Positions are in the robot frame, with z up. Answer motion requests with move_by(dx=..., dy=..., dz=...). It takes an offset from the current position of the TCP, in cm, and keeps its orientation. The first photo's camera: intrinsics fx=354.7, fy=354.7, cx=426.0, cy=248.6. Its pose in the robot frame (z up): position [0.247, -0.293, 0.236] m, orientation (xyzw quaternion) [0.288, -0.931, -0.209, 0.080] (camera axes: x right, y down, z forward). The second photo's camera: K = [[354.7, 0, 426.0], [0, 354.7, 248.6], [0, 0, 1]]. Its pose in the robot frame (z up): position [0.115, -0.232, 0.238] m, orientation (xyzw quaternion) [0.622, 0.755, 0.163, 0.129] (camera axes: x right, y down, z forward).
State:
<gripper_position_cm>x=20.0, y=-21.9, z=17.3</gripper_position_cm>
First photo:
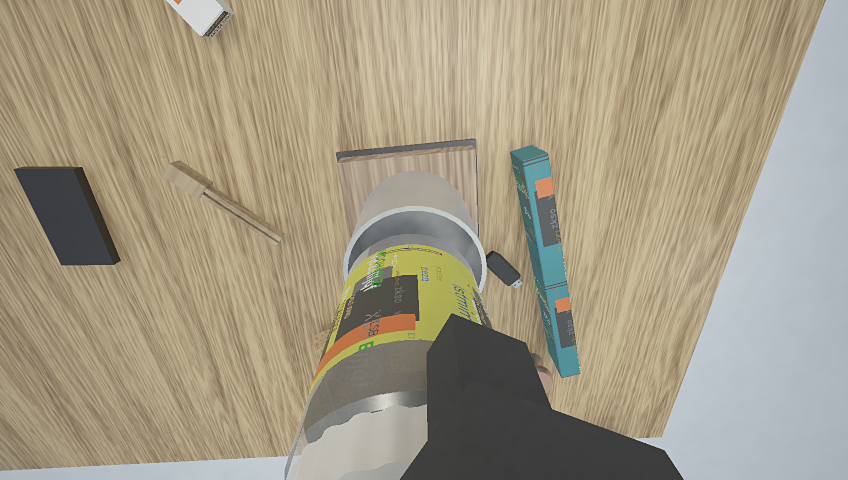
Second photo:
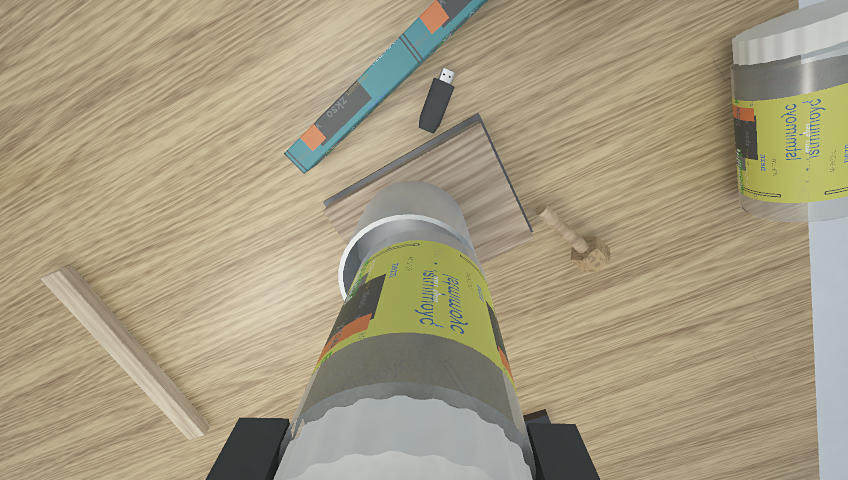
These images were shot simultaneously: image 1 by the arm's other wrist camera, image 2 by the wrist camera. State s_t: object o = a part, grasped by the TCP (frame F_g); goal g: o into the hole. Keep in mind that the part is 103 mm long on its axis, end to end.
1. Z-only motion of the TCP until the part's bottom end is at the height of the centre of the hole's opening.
move_by(dx=0.0, dy=0.0, dz=-0.7)
